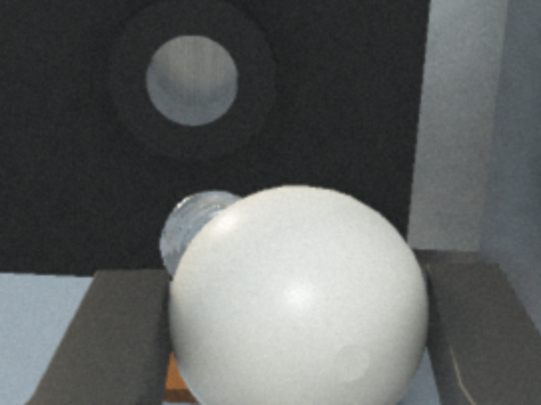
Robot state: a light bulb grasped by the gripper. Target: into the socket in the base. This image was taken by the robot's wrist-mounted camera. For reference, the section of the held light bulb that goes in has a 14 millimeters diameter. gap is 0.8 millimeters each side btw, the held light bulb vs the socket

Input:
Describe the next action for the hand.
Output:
Swing the light bulb's tail end 20° to the left and 2° toward the bottom of the picture, pivoting on its leading end. Shift the light bulb 4.5 mm to the left and 7.9 mm toward the top of the picture. Then push it straight in.
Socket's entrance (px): (192, 80)
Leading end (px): (209, 240)
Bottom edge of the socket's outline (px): (193, 125)
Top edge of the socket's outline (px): (190, 35)
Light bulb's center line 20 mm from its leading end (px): (263, 286)
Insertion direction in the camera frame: [-0.04, -0.36, 0.93]
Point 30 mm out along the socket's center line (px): (183, 125)
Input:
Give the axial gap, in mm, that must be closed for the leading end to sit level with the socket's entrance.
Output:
Can't tell exactly from nearly end-on: probably 43 to 67 mm. A look from the side would settle it.
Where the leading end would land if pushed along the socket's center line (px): (220, 126)
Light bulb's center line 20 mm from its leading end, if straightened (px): (204, 296)
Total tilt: 20°
